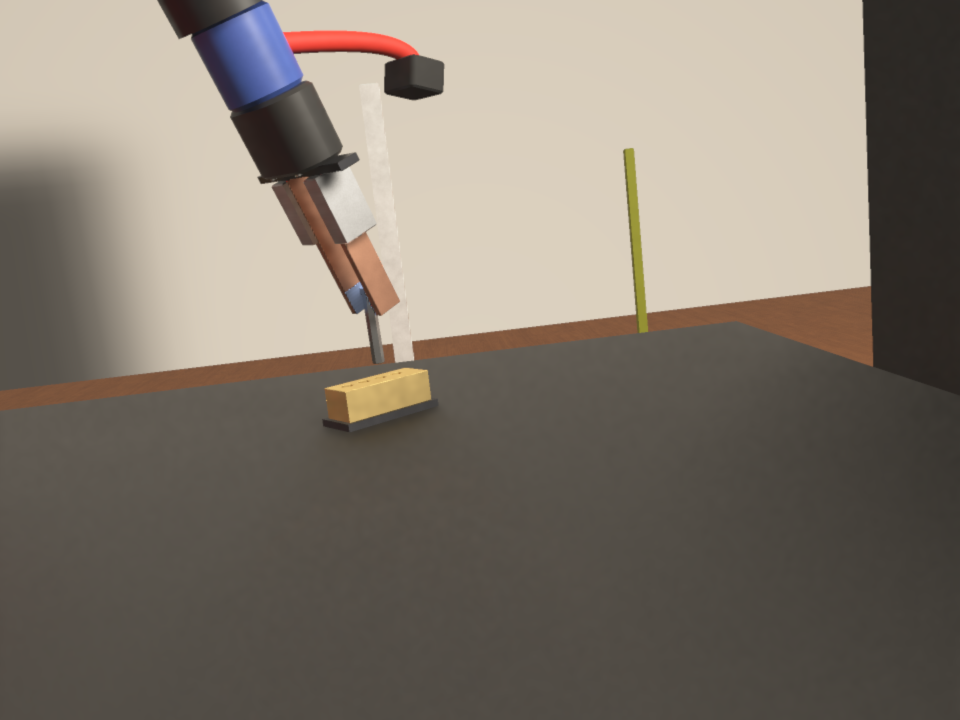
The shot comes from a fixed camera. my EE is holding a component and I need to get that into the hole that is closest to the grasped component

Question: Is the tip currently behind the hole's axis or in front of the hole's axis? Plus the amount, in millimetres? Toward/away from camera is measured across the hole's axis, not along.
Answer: Can't tell exactly from this view: probably between 14 mm in front and 3 mm behind. I'd look again from closer, or from another side.
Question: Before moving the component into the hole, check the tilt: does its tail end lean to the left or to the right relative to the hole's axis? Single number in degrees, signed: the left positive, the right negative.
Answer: +1
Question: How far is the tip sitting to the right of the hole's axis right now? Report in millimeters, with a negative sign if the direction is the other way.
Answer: +1
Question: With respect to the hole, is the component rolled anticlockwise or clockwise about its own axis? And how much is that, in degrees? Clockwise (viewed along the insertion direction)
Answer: Hard to tell from this view: somewhere between 9° clockwise and 29° anticlockwise. I'd look again from closer, or from another side.
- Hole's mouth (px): (379, 377)
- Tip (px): (378, 362)
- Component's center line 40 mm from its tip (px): (370, 310)
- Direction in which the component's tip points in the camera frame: [0.12, 0.97, 0.21]
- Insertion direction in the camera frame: [0.11, 0.98, 0.18]
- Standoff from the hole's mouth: 11 mm
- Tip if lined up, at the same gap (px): (377, 363)
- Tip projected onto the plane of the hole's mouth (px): (380, 377)
